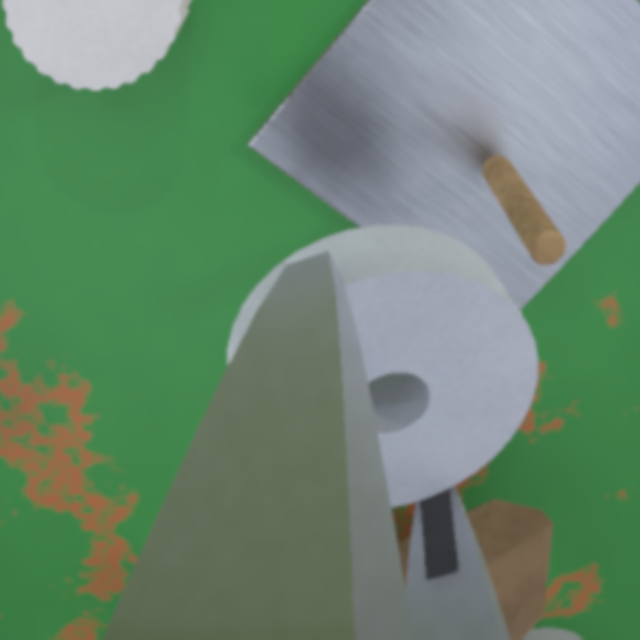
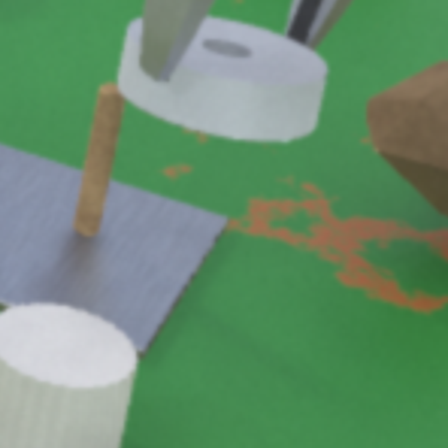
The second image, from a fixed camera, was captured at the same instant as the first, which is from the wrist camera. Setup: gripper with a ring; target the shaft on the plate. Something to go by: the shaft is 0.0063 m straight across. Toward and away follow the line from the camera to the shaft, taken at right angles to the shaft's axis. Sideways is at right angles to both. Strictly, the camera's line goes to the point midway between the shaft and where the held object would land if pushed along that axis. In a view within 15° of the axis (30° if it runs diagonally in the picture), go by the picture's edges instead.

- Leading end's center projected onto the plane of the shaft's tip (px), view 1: (363, 308)
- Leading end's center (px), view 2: (215, 103)
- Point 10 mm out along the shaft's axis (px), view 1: (567, 278)

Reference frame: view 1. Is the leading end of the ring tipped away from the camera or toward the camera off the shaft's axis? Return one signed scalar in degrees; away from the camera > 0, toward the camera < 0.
-6
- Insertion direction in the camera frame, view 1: [-0.06, -0.30, 0.95]
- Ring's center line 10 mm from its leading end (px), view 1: (387, 391)
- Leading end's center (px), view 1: (371, 350)
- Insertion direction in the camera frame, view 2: [-0.12, 0.92, 0.36]
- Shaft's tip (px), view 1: (549, 250)
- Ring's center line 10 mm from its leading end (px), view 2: (224, 60)
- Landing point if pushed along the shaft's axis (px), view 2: (205, 154)
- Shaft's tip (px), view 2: (113, 88)
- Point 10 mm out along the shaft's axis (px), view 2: (121, 49)

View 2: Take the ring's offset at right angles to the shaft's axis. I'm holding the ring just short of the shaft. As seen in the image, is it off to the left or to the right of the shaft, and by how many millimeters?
To the right, 23 mm

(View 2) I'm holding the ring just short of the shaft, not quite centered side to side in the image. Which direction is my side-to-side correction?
Leftward.

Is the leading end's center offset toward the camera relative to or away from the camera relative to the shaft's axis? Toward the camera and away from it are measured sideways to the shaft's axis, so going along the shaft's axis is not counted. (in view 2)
Toward
